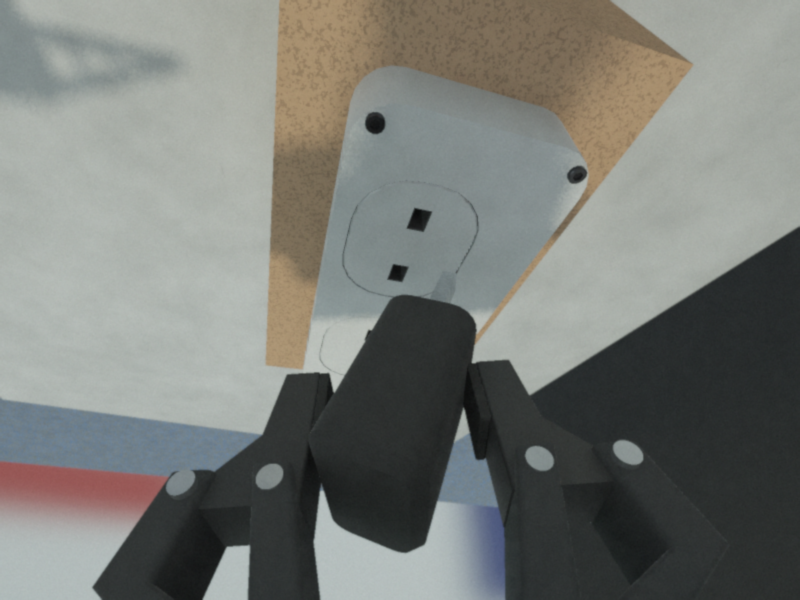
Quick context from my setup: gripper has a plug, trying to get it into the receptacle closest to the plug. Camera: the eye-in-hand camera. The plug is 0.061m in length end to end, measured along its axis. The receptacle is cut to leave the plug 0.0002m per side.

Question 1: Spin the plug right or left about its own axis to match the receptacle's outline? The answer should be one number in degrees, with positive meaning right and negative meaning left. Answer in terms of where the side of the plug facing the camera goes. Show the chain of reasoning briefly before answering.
Across its leading end, its midline runs from [440, 308] to [453, 310]
Matched to the receptacle, that would run from [441, 306] to [453, 312]
So it's rolled about 19° left
Answer: 19

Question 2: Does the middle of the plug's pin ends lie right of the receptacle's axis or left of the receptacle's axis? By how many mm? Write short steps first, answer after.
Leading end at [447, 309], receptacle at [407, 248]
Gap along the axis ≈ 13.1 mm
Pushed straight in, it lands at [442, 277]
Its miss has a component of 32.0 px right
Scale that way ≈ 3.22 px/mm
Offset = 32.0 / 3.22 = 9.9 mm
Answer: 9.9 mm right

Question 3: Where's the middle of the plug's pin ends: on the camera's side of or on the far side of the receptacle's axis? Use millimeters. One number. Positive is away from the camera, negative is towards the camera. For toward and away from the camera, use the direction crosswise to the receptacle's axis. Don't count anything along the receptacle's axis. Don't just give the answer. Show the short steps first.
Leading end at [447, 309], receptacle at [407, 248]
Gap along the axis ≈ 13.1 mm
Pushed straight in, it lands at [442, 277]
Its miss has a component of 32.5 px away from the camera
Scale that way ≈ 2.26 px/mm
Offset = 32.5 / 2.26 = 14.4 mm
Answer: 14.4

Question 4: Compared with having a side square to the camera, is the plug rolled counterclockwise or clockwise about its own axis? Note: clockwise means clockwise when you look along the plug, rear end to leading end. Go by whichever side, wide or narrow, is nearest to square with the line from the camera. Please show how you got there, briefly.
Across its leading end, its midline runs from [440, 308] to [453, 310]
Square to the camera, that would run from [441, 306] to [453, 311]
So it's rolled about 13° counterclockwise
Answer: counterclockwise

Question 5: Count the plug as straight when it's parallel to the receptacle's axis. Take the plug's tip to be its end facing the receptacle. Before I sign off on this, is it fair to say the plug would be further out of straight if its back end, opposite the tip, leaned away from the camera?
No

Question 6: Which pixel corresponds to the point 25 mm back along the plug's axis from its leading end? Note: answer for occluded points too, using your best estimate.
[422, 369]

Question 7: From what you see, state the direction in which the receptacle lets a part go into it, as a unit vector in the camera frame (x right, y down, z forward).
[-0.02, -0.77, 0.63]

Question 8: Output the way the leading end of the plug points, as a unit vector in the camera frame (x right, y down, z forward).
[0.35, -0.60, 0.72]

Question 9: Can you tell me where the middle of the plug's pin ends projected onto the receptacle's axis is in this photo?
[409, 281]
